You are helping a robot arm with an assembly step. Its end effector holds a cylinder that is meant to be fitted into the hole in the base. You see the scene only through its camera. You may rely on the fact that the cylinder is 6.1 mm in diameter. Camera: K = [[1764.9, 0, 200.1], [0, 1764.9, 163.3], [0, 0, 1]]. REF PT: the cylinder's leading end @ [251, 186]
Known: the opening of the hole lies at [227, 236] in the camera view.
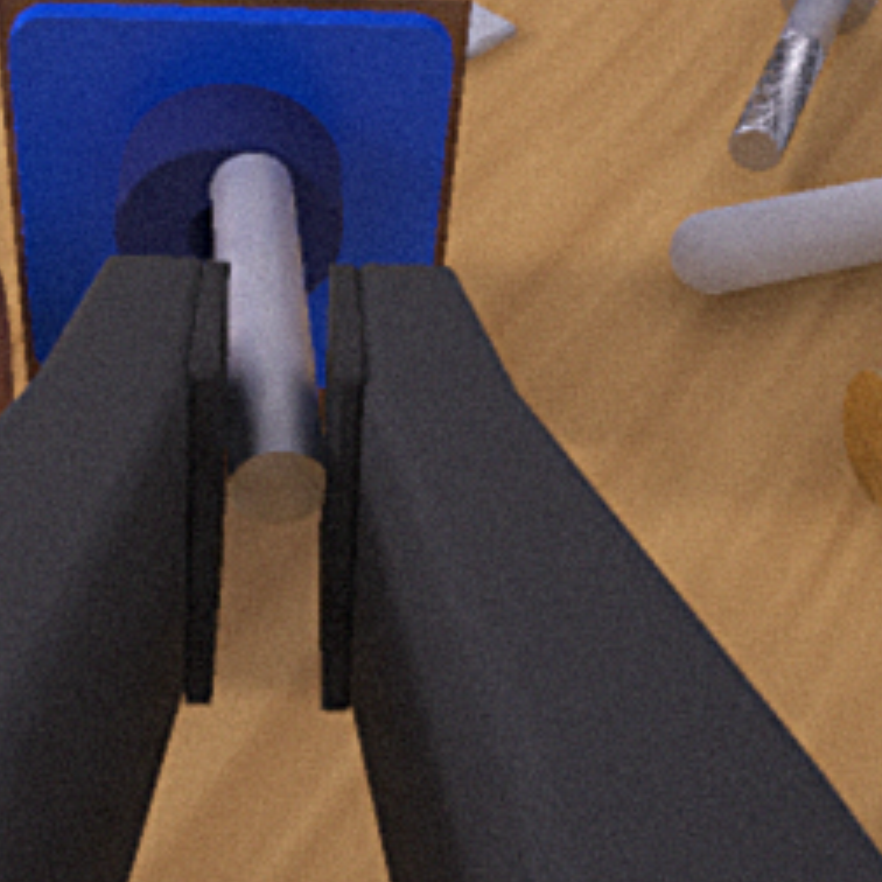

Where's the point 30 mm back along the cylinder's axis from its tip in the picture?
[276, 458]
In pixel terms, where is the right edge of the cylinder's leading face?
[291, 187]
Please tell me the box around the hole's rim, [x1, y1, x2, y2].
[186, 204, 268, 268]
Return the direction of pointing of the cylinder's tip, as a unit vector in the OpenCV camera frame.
[-0.03, -0.55, 0.83]
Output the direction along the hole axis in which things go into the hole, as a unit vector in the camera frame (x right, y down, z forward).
[0.06, -0.61, 0.79]
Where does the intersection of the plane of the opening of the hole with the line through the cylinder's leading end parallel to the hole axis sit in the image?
[252, 169]
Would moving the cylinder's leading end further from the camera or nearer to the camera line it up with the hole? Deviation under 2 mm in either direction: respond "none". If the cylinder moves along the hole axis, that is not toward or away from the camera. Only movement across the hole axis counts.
Further
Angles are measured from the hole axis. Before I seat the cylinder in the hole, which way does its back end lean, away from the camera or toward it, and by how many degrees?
Toward the camera, by 5 degrees.
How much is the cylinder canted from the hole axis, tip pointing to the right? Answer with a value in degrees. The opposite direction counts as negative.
-5
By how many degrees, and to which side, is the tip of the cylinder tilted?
5° to the left
